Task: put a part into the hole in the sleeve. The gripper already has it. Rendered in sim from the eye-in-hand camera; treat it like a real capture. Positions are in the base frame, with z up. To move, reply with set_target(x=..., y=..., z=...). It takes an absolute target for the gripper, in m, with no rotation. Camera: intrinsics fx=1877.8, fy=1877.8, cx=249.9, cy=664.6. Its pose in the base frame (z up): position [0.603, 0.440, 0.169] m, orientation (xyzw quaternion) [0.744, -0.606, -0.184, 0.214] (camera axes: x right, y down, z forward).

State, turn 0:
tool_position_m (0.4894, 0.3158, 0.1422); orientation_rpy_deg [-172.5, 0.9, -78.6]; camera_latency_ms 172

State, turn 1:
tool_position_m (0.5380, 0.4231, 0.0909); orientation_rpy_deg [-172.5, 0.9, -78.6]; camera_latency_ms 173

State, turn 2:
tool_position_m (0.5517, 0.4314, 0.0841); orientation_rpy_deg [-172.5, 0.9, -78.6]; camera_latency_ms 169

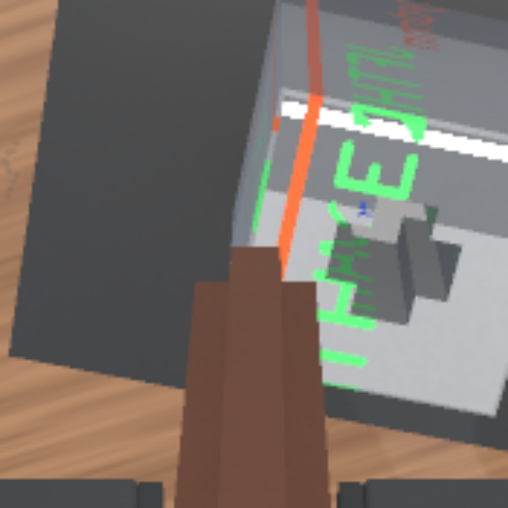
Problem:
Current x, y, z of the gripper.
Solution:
(0.5517, 0.4314, 0.0841)
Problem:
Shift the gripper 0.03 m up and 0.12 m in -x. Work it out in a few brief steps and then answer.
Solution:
Now at (0.5517, 0.4314, 0.0841)
Move by (-0.1200, 0.0000, 0.0300)
x: 0.5517 - 0.1200 = 0.4317
y: 0.4314 + 0.0000 = 0.4314
z: 0.0841 + 0.0300 = 0.1141
Answer: set_target(x=0.4317, y=0.4314, z=0.1141)
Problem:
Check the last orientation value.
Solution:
[-172.5, 0.9, -78.6]
